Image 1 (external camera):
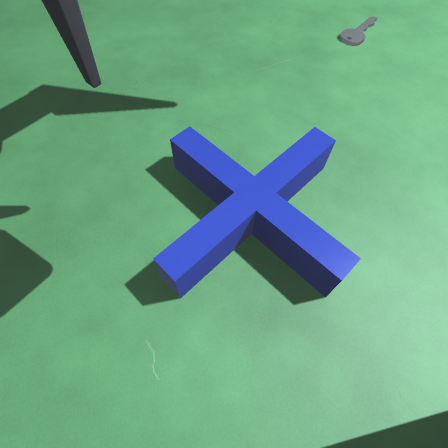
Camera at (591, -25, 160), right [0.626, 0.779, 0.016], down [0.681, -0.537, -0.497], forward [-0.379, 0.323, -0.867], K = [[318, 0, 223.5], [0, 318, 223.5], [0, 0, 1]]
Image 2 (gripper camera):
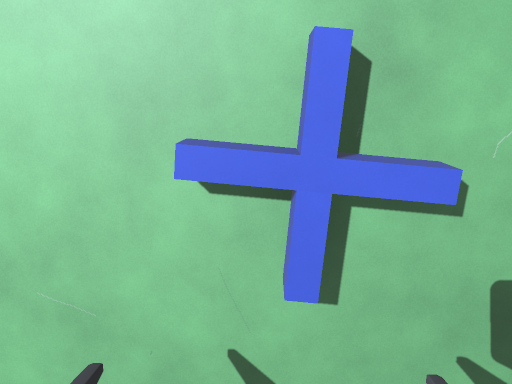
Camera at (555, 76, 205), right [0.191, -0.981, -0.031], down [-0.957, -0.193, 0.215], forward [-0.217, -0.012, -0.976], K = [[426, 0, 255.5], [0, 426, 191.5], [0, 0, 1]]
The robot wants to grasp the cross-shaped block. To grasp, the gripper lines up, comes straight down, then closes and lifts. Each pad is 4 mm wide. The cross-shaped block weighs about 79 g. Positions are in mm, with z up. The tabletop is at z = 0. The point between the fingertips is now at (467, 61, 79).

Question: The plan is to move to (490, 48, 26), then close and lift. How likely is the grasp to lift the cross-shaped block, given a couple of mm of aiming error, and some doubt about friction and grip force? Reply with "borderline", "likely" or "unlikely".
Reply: borderline

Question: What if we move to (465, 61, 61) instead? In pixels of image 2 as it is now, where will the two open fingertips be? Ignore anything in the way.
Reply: (120, 342) and (407, 352)

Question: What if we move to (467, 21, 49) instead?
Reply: (227, 339) and (495, 348)
